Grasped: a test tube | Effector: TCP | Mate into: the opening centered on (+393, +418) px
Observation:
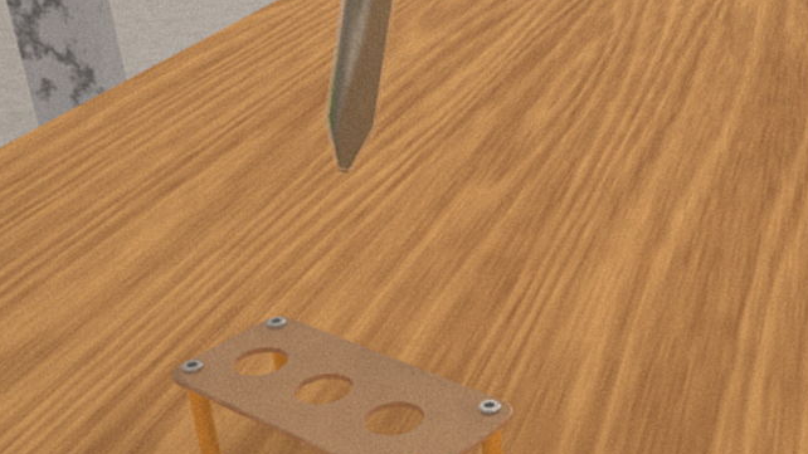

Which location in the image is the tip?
(343, 171)

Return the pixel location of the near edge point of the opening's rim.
(396, 435)

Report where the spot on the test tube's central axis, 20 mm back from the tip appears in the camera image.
(357, 78)

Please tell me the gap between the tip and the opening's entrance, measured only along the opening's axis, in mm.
59

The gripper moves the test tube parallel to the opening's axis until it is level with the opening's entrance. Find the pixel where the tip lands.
(373, 403)

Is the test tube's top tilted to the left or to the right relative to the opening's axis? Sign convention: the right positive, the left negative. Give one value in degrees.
15

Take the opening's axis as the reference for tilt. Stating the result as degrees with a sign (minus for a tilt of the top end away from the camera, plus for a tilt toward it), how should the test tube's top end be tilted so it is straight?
+9°

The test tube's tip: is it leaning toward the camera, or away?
toward

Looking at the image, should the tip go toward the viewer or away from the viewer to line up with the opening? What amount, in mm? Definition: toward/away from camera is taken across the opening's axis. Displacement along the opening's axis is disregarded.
8 mm toward

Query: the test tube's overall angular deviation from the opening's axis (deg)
18
